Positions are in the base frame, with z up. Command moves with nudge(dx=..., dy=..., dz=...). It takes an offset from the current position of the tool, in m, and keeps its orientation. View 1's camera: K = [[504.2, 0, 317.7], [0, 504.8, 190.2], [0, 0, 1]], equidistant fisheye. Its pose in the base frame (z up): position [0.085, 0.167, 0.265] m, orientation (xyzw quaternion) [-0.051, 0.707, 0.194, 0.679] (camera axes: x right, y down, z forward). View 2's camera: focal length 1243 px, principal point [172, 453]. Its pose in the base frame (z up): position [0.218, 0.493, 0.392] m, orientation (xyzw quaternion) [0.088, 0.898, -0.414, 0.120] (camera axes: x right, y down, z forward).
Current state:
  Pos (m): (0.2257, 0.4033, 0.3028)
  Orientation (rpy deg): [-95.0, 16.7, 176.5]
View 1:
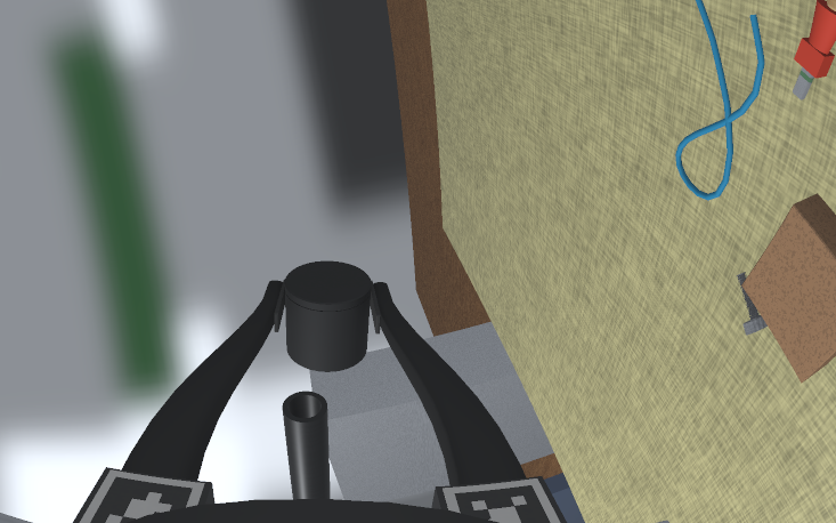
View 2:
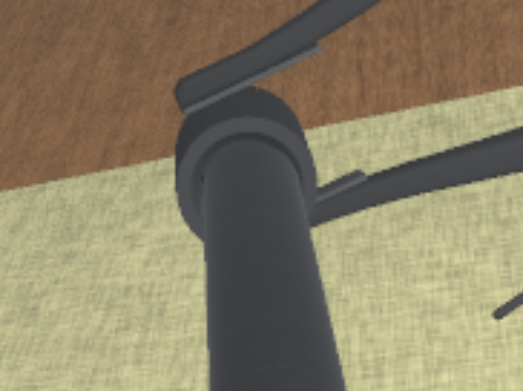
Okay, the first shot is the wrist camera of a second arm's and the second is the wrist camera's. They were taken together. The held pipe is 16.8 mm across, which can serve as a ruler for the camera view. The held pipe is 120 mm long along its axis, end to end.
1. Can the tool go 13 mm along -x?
nudge(dx=-0.0130, dy=0.0000, dz=0.0000)
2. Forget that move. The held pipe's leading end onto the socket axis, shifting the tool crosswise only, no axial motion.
nudge(dx=0.0014, dy=0.0016, dz=-0.0077)
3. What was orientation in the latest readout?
[-95.0, 16.7, 176.5]
